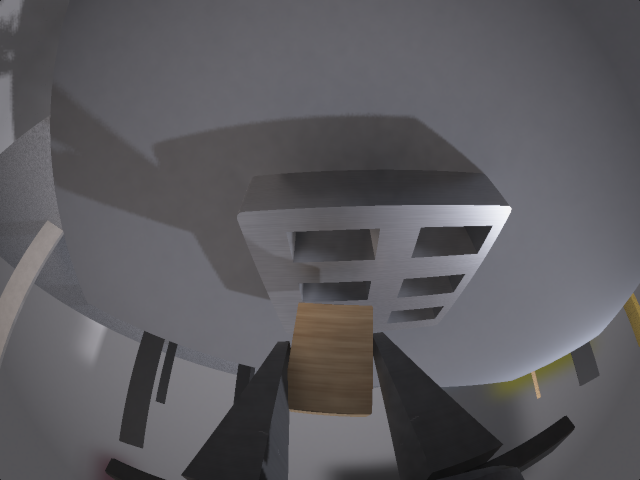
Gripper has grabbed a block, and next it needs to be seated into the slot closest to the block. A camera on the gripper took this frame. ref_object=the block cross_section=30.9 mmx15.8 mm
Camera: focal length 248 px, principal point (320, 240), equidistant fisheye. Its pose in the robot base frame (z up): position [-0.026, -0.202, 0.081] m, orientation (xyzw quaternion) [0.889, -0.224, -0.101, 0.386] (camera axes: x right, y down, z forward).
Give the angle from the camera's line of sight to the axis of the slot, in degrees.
59°
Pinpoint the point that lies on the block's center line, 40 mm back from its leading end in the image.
(328, 403)
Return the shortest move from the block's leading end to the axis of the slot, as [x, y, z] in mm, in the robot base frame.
[0.0, 0.0, 0.0]
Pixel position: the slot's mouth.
(334, 292)
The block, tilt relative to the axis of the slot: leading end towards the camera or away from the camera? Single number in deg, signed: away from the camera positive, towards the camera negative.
1
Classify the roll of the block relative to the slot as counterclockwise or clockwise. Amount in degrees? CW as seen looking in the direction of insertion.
0°
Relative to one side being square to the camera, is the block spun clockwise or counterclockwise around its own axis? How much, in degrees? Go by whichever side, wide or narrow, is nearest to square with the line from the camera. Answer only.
counterclockwise, 2°
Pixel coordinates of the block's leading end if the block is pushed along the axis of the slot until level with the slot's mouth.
(334, 292)
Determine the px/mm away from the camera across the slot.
1.1
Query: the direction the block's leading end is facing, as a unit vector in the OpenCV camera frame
[0.10, -0.72, 0.69]
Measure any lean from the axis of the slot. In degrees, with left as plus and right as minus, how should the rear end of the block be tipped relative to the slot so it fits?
-5°
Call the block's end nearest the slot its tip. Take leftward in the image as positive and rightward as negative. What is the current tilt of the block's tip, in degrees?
-5°
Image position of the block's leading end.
(335, 312)
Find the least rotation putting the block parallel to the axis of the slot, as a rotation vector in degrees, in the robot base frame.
[3, 4, 0]
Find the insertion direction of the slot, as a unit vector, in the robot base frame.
[0.00, 0.00, -1.00]
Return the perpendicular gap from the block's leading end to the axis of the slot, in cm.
0.00 cm
